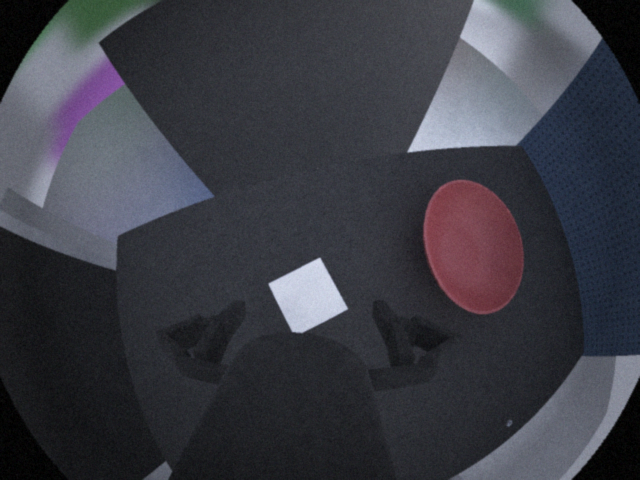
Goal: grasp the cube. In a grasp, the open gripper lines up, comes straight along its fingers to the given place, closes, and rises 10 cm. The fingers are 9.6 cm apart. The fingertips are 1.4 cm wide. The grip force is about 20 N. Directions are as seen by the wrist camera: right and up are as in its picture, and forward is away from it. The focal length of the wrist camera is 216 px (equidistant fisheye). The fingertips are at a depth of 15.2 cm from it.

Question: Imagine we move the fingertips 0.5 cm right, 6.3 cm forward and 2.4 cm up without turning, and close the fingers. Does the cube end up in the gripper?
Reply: Yes
